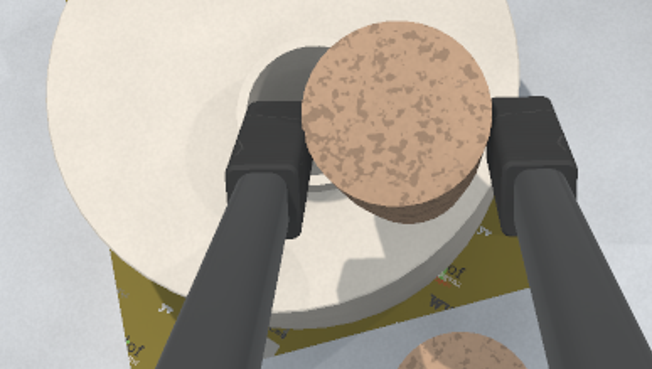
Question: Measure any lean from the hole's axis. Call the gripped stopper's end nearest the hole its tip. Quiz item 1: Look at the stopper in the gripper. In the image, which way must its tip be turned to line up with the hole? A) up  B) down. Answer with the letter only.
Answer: B

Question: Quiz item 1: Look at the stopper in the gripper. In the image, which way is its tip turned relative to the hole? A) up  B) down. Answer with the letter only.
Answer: A

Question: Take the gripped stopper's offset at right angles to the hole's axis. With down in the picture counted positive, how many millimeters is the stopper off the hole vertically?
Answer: 13.0 mm

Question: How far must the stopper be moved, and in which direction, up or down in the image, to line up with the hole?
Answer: 13.0 mm up

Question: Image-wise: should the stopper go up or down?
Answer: Up

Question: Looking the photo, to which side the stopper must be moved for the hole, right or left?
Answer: Left
